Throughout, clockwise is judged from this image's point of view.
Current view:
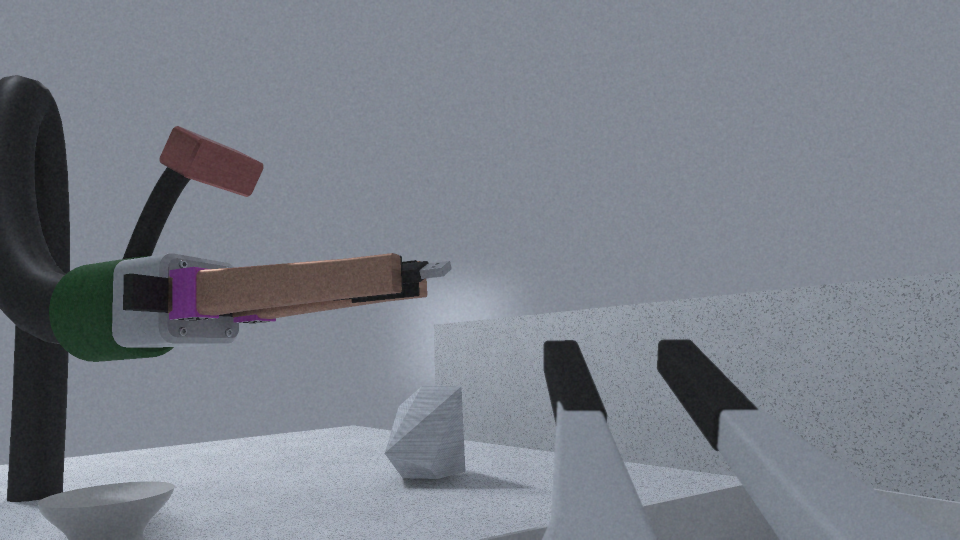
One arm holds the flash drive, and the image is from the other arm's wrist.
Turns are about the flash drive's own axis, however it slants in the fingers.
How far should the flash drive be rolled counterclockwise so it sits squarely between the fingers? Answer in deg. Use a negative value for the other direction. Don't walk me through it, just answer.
-24

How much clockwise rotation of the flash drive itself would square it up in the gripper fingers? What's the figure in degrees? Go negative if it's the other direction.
+24
